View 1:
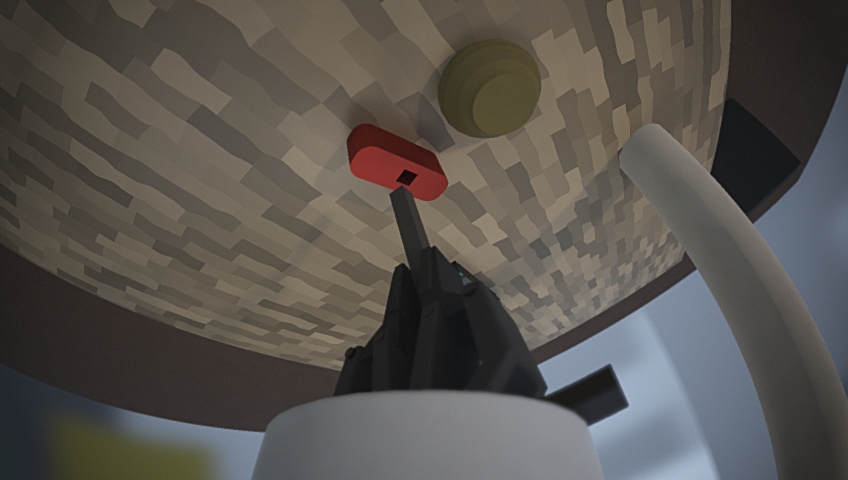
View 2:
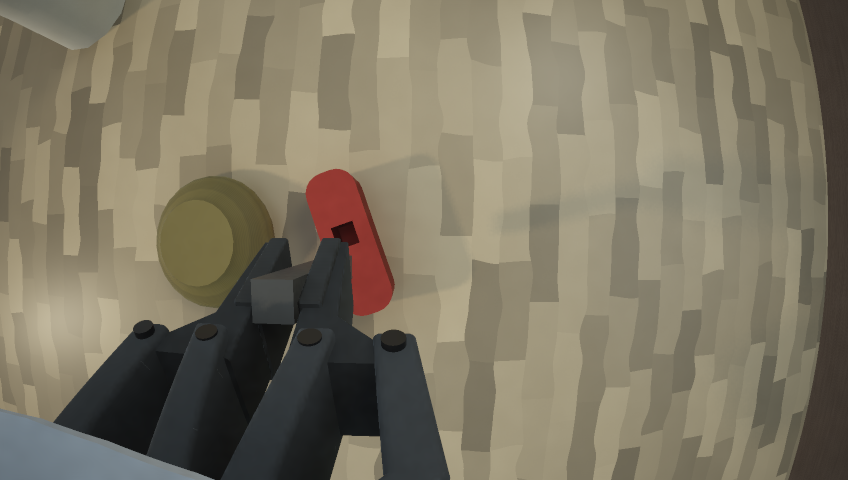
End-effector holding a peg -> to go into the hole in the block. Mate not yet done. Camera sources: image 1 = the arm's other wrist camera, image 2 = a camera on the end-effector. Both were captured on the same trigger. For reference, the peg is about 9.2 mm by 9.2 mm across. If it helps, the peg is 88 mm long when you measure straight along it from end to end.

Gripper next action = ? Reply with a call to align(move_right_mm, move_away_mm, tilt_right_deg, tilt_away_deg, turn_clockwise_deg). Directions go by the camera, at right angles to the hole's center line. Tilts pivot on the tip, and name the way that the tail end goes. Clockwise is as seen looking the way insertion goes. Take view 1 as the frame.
align(6.4, 10.6, 0, 0, -19)
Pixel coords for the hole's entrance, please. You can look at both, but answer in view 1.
(406, 177)
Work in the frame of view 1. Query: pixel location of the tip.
(400, 193)
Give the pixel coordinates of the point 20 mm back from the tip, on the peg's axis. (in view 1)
(408, 219)
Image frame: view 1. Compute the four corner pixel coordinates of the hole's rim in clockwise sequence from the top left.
(404, 169), (418, 174), (408, 186), (395, 181)
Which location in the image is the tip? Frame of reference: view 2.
(340, 266)
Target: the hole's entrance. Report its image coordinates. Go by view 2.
(345, 235)
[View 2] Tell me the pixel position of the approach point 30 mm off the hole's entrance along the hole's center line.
(333, 236)
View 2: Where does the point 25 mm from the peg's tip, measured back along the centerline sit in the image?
(328, 272)
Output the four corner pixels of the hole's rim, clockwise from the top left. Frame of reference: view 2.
(330, 228), (352, 220), (359, 242), (338, 250)
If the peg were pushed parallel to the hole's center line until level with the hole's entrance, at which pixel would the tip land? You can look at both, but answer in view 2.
(349, 262)
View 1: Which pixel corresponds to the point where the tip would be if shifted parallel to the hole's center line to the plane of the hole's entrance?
(392, 168)
